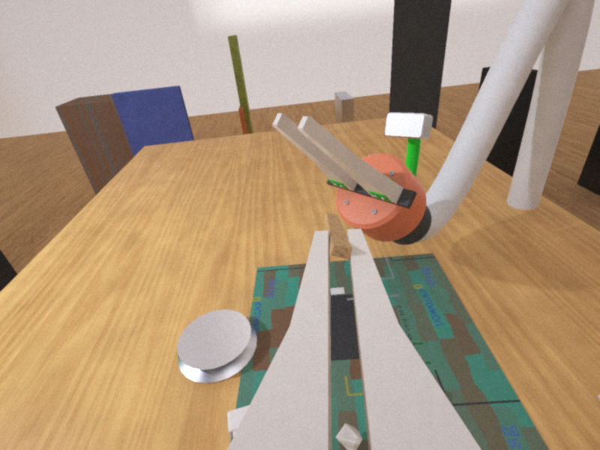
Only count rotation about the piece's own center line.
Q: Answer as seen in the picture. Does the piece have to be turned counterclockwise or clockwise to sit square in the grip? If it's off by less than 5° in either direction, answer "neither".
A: counterclockwise

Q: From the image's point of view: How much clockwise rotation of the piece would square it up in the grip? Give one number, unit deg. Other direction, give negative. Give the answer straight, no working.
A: -18

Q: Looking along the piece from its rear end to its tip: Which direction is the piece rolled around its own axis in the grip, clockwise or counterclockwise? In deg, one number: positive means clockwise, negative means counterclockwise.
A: 18

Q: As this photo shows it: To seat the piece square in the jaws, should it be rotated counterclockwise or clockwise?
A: counterclockwise
